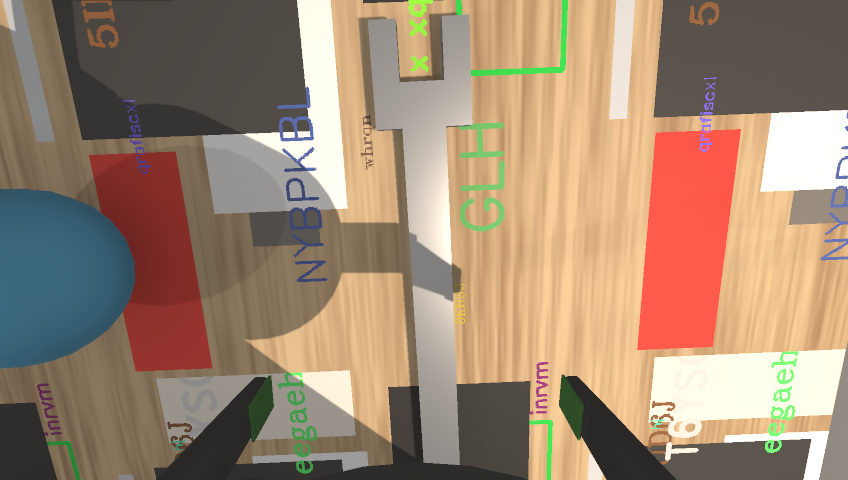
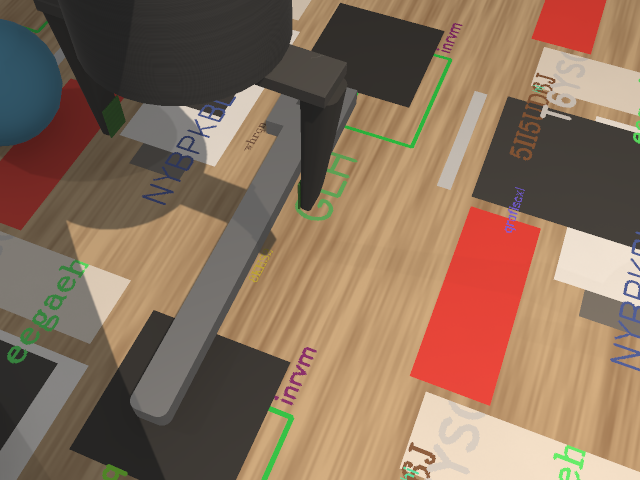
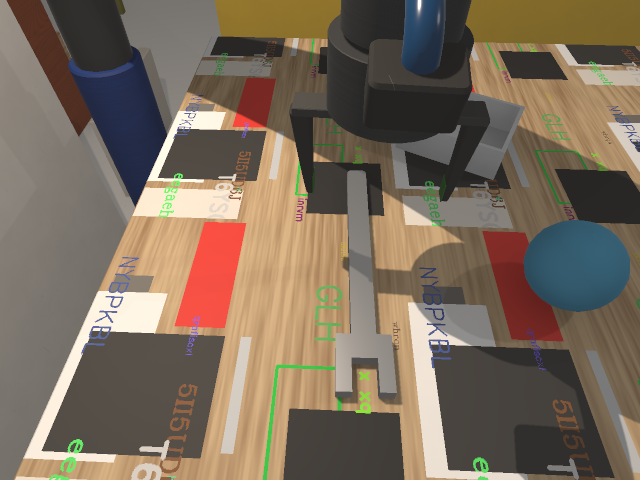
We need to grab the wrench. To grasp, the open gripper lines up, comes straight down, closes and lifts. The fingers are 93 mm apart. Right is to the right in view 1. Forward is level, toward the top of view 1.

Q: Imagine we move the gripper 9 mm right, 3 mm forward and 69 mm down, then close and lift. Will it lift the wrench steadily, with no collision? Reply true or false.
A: true

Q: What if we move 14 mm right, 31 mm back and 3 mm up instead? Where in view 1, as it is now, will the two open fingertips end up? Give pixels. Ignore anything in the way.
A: (321, 479) and (598, 477)

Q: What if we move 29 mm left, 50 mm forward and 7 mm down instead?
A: (174, 236) and (473, 236)
